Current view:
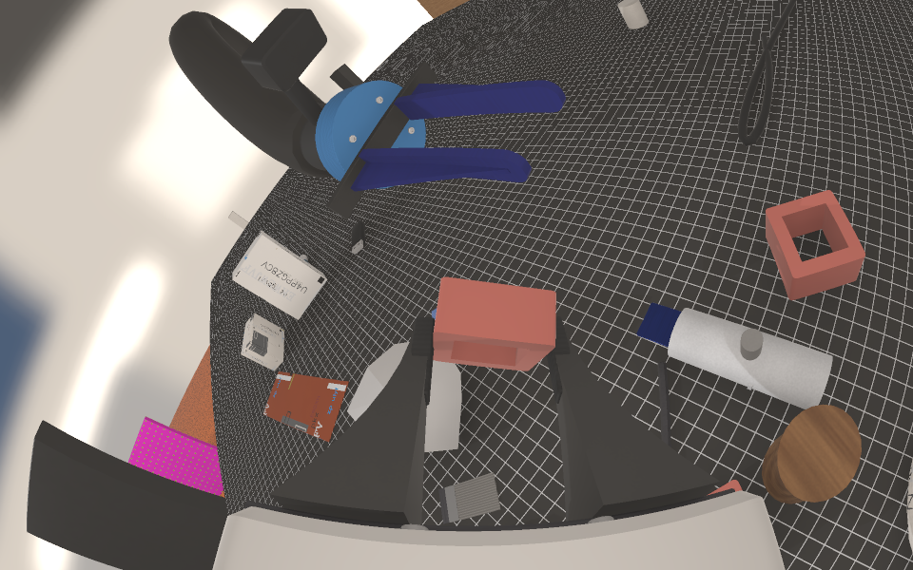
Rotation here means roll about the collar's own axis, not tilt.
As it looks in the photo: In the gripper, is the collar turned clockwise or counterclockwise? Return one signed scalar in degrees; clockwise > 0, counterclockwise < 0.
5
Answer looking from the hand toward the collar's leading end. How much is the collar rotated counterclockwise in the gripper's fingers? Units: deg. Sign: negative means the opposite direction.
-5
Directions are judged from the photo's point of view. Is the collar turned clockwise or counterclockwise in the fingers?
clockwise
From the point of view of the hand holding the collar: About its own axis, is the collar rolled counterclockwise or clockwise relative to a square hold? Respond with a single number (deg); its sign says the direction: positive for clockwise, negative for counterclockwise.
5
